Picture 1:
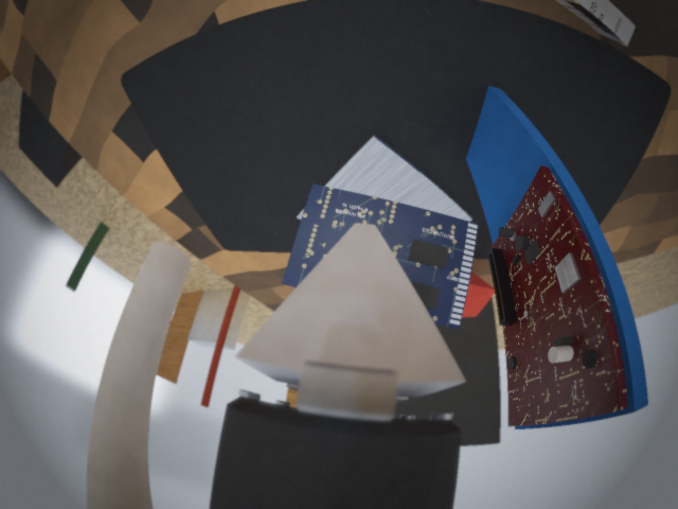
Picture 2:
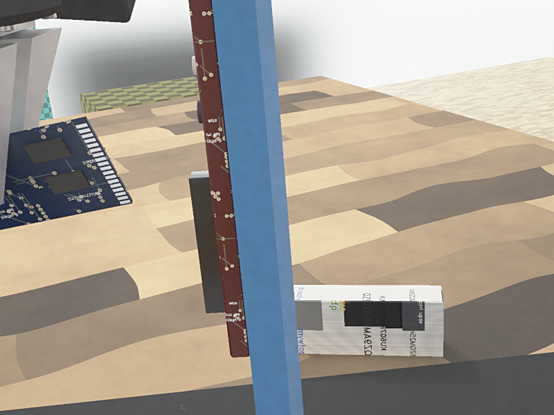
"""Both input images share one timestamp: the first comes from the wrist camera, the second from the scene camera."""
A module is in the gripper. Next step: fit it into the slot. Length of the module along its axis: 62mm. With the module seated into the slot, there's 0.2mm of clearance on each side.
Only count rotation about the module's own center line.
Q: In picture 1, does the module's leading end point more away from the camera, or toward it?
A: Away
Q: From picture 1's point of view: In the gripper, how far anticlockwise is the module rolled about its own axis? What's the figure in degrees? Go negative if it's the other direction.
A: -24
